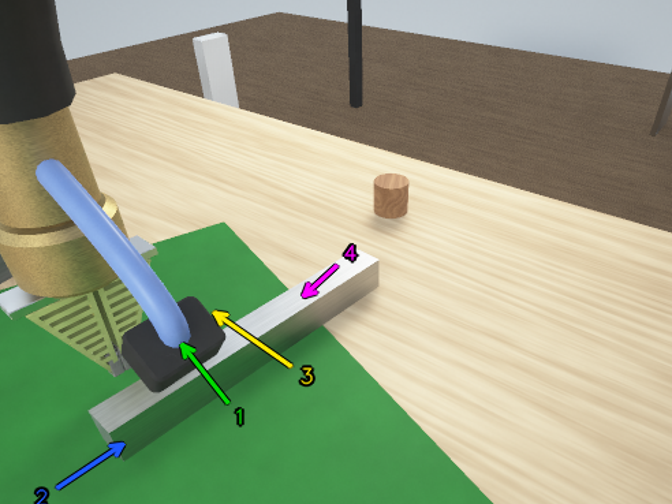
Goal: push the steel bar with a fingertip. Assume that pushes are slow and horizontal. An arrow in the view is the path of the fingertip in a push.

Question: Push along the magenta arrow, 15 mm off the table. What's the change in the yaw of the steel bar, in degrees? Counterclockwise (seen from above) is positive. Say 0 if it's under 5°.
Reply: 0
